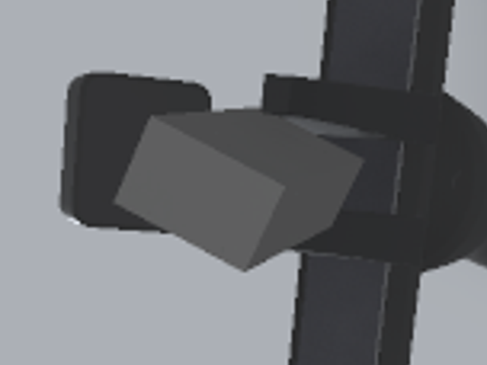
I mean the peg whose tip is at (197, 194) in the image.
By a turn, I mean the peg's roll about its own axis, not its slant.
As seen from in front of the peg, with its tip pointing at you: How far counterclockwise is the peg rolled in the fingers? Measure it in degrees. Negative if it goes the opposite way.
-21
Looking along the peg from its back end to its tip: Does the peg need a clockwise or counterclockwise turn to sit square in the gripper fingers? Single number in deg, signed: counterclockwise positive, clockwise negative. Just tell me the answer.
-21
